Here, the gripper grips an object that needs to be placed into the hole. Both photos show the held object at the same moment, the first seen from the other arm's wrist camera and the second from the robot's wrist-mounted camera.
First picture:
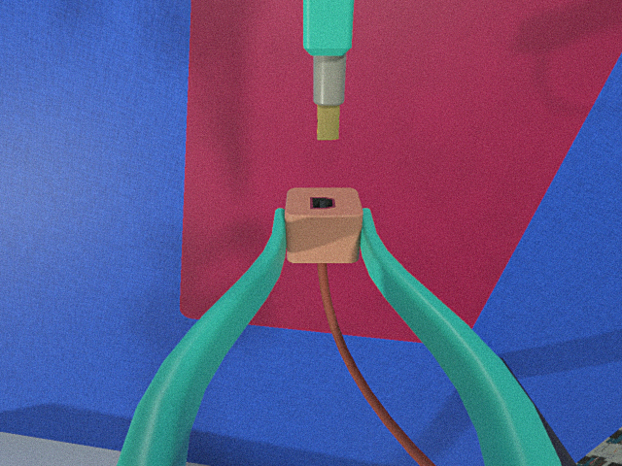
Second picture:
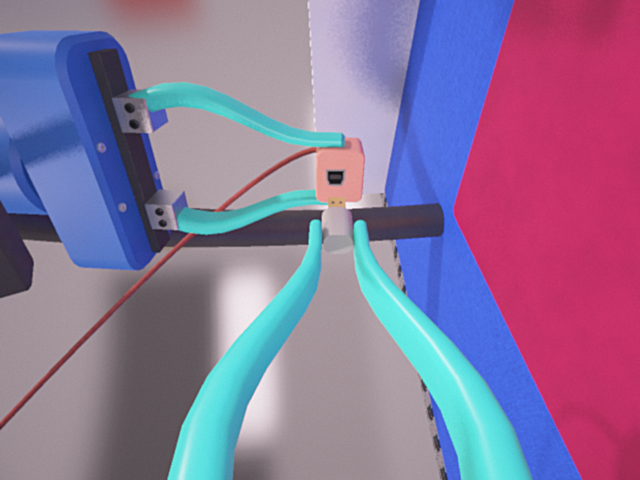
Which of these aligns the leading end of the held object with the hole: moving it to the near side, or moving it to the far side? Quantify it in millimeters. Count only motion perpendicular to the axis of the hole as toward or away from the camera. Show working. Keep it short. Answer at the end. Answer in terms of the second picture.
The second picture: tip at (336, 203), hole at (335, 177)
The first picture: tip at (327, 137), hole at (322, 202)
Let g be the gap along the axis, d the offset away from the second picture's camera, and s the offset to the right in the second picture
s ≈ -0.1 mm
In the second picture it looks 12.0 mm out along the axis: 0.41 g + 0.91 d = 12.0
In the first picture it looks 23.3 mm out along the axis: 0.89 g + 0.05 d + 0.45 s = 23.3
Solving: g = 26.2 mm, d = 1.4 mm
Answer: near side, 1.4 mm

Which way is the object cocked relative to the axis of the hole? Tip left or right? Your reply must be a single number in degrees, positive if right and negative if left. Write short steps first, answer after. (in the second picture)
Tip at (336, 203)
30 mm back along its center line: (337, 239)
If it were straight, that would be at (337, 239)
The difference has a component of 0.0 px left
At about 2.48 px/mm, that's 0.0 / 2.48 = 0.0 mm
Its rear end leans asin(0.0 / 30) = 0° that way
Answer: 0
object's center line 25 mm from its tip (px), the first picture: (329, 58)
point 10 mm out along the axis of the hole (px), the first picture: (323, 179)
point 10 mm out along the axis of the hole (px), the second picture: (335, 186)
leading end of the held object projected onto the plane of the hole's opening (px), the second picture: (335, 179)
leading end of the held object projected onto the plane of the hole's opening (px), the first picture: (325, 203)
